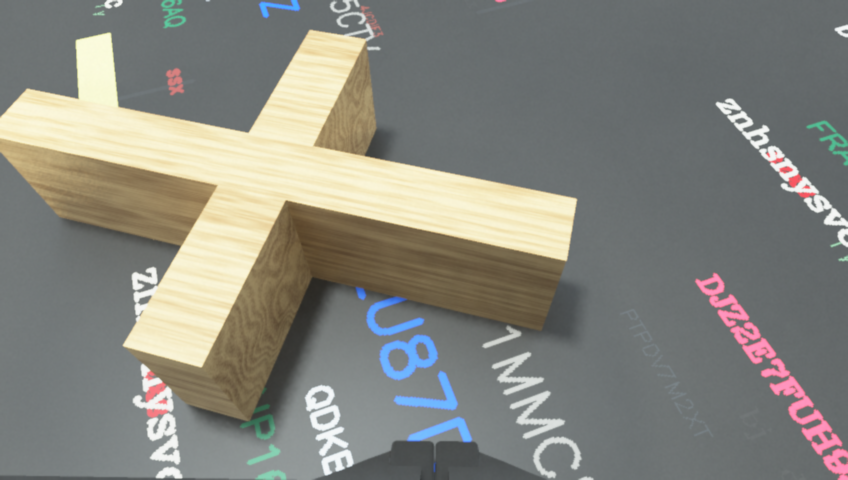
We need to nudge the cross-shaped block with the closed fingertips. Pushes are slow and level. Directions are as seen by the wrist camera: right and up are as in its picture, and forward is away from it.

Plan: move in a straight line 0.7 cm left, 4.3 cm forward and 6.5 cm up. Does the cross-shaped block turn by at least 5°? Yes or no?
Yes

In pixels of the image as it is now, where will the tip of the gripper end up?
[407, 163]

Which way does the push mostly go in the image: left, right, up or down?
up

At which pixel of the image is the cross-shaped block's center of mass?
[282, 209]

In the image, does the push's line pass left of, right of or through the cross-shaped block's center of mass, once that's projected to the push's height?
Right of it
